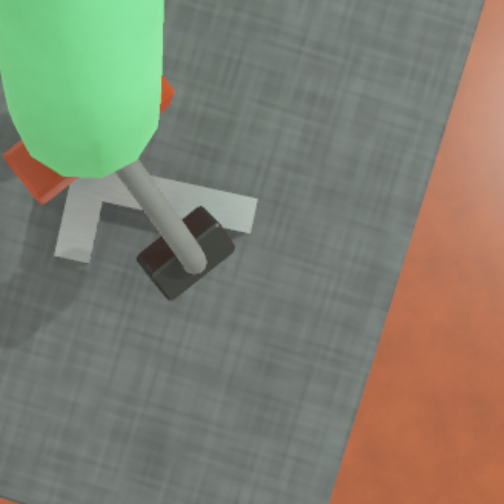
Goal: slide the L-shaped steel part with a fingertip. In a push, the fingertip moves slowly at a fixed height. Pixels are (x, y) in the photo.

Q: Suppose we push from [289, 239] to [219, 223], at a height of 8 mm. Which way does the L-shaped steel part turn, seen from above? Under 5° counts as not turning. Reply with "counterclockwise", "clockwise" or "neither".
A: neither
